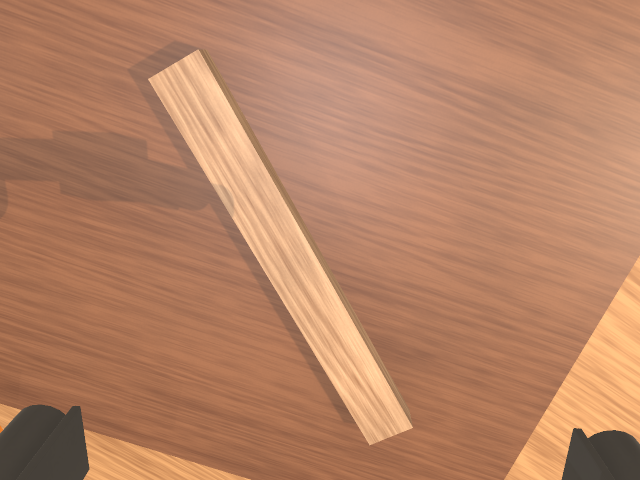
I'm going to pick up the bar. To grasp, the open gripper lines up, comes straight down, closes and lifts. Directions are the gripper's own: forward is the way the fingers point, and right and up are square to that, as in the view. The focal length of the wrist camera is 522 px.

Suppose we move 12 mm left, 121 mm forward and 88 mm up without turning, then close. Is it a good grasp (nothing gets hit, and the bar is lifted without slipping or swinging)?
No

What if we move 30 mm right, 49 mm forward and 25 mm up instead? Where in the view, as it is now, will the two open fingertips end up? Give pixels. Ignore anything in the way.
(256, 255) and (616, 269)

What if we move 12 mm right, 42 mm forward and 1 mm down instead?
(192, 343) and (546, 358)

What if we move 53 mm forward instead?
(163, 321) and (494, 334)

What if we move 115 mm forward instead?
(209, 251) and (452, 261)

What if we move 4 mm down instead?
(88, 452) and (561, 474)
